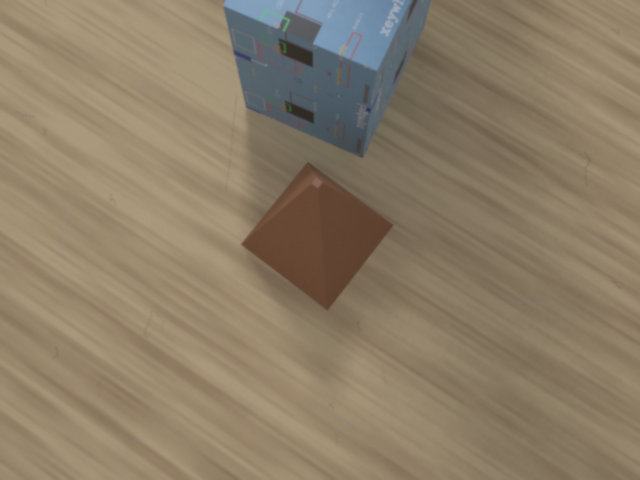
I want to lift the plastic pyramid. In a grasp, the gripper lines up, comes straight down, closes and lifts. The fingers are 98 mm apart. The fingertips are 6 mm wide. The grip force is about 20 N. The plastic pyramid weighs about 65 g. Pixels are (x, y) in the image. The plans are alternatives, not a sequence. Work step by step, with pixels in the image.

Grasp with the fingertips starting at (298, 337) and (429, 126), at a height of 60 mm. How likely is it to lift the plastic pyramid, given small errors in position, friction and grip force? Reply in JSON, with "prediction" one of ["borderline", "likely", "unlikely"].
Way in: clear.
Between the pads: nothing. They close 11 mm to the side of it.
Answer: {"prediction": "unlikely"}

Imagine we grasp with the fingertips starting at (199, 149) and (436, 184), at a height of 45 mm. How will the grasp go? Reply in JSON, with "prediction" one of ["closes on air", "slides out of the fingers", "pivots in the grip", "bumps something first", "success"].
Way in: clear.
The fingers overlap it by 3 mm from their tips.
They meet a corner or a slope.
That's too steep for friction to hold.
Answer: {"prediction": "slides out of the fingers"}

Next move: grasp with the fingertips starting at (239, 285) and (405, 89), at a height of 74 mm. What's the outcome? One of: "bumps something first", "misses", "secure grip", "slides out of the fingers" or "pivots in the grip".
Way in: clear.
The fingers overlap it by 7 mm from their tips.
Width at the pads: 6 mm
Once gripped, the pads press on it about 15° from head-on.
Weight: about 65 g
Center of mass: (317, 223), 1 mm horizontally from the middle of where it's gripped
The pads can hold that.
Answer: secure grip

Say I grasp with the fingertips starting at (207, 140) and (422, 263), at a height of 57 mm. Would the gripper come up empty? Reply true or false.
Way in: clear.
The fingers overlap it by 24 mm from their tips.
Width at the pads: 17 mm
Once gripped, the pads press on it about 15° from head-on.
Weight: about 65 g
Center of mass: (317, 223), 1 mm horizontally from the middle of where it's gripped
The pads can hold that.
Answer: false
